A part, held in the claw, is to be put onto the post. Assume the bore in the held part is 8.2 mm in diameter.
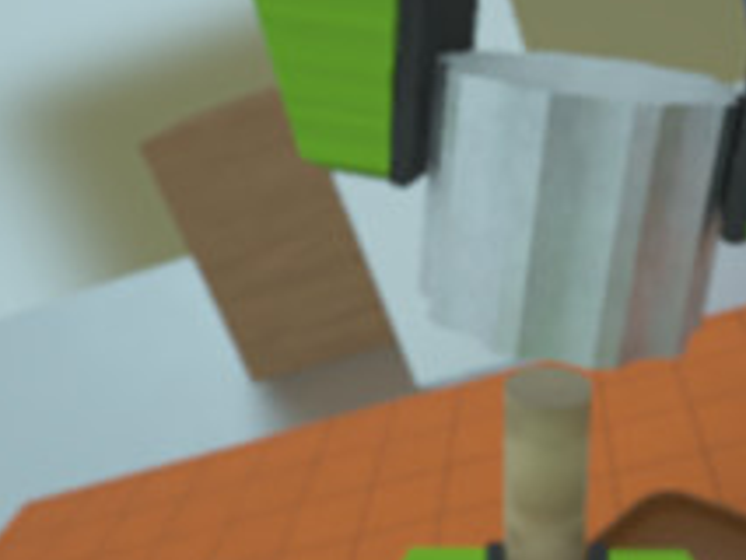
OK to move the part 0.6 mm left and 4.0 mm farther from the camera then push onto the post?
No. Swing the part's tail end 6° left and 3° closer to the camera, pivoting on its leading end. Then make that move, and slide it straight on.
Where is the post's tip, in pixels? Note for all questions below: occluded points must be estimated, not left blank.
(548, 386)
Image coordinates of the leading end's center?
(557, 305)
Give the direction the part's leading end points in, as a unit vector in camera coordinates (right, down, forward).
[-0.10, 0.92, 0.37]
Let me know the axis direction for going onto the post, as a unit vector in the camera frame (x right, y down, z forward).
[0.02, 0.91, 0.41]
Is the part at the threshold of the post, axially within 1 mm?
No
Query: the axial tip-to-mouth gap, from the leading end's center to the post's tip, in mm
9.8 mm
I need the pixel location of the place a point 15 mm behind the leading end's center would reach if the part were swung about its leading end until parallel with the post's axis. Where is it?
(562, 123)
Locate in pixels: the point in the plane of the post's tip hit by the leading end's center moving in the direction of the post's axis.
(554, 409)
